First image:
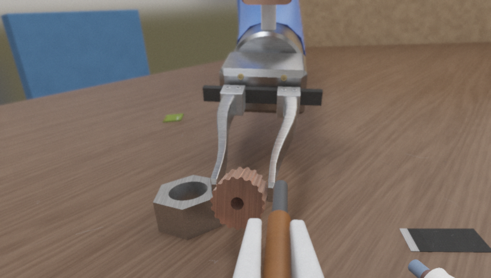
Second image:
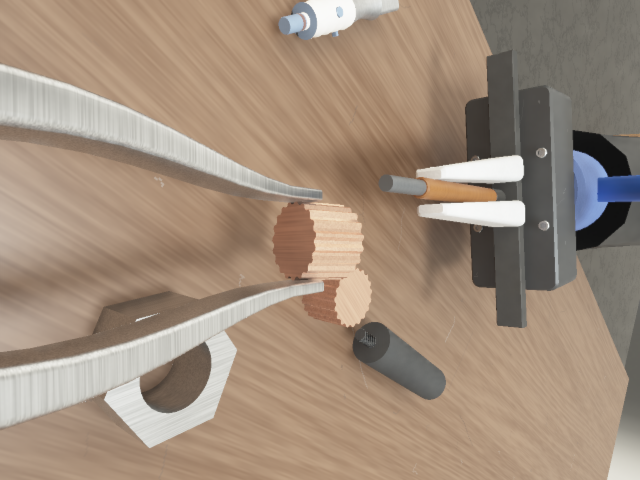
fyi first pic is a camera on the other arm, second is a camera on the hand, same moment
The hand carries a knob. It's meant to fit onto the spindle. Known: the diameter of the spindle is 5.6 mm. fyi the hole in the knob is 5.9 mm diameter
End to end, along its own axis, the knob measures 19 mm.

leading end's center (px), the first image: (237, 203)
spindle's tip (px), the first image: (280, 186)
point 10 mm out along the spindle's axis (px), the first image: (281, 174)
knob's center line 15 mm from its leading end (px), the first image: (242, 193)
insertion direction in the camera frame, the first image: [-0.11, 0.37, -0.92]
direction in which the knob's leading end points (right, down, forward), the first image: [-0.15, 0.15, -0.98]
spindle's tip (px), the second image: (385, 183)
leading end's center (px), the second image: (339, 242)
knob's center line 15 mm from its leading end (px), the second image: (302, 240)
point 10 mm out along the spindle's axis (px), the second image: (368, 180)
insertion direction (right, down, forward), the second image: [0.65, -0.01, 0.76]
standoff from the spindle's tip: 6.7 mm
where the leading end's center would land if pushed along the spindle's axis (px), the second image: (351, 241)
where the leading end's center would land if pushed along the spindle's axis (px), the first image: (234, 212)
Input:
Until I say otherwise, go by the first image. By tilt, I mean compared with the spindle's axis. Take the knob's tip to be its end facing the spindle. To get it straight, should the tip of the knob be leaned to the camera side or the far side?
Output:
Lean it 13° to the far side.
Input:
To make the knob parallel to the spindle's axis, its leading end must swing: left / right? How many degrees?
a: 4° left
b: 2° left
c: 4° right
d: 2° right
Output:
c
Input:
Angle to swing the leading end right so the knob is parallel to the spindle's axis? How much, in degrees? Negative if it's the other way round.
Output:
4
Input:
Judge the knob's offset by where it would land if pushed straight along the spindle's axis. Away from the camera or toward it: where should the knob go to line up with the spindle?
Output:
Toward it
